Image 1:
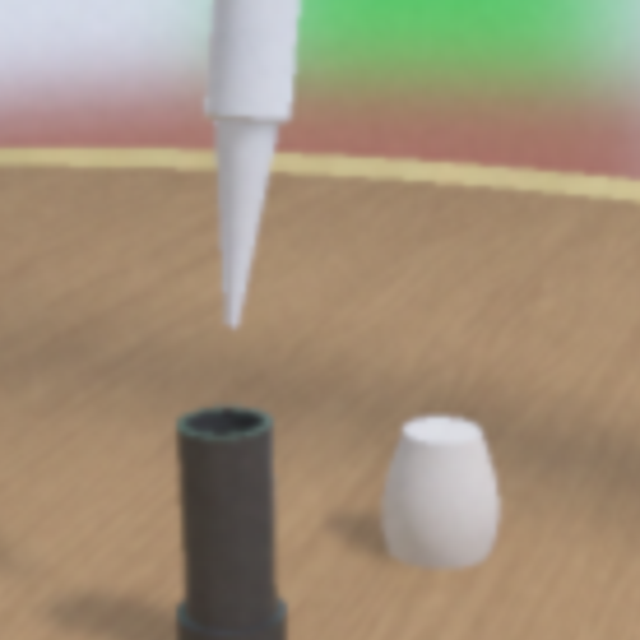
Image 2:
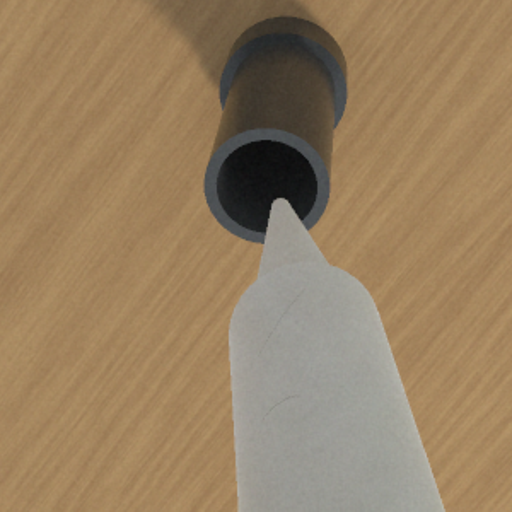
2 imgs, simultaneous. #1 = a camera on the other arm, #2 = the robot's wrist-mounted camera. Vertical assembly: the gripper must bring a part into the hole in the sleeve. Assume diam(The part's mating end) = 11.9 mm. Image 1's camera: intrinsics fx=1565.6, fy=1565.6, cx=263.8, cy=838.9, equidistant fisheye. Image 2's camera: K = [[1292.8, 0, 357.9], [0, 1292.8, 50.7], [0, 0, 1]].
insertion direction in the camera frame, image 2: [0.00, -0.31, 0.95]
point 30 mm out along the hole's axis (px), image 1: (219, 270)
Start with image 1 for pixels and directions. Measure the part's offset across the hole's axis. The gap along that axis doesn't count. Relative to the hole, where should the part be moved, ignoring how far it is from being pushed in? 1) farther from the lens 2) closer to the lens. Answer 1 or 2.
2
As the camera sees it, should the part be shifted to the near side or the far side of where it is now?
the near side
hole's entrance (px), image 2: (266, 187)
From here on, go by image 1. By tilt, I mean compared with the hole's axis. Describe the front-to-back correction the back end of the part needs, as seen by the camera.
Leaning toward the camera
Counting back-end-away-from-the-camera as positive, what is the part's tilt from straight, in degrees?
7 degrees
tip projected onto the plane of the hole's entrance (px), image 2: (288, 155)
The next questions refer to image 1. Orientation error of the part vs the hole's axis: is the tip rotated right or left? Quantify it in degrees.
left, 6 degrees
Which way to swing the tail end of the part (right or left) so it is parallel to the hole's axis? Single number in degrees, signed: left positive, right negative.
+6
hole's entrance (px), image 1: (224, 421)
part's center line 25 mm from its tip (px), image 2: (294, 277)
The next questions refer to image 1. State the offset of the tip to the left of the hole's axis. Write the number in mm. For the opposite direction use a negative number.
-2.0
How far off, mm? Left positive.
-2.0 mm
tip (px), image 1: (231, 324)
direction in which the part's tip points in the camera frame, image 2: [-0.12, -0.21, 0.97]
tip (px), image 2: (280, 206)
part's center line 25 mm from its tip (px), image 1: (241, 195)
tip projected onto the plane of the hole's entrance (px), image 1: (234, 411)
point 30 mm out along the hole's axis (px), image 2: (249, 285)
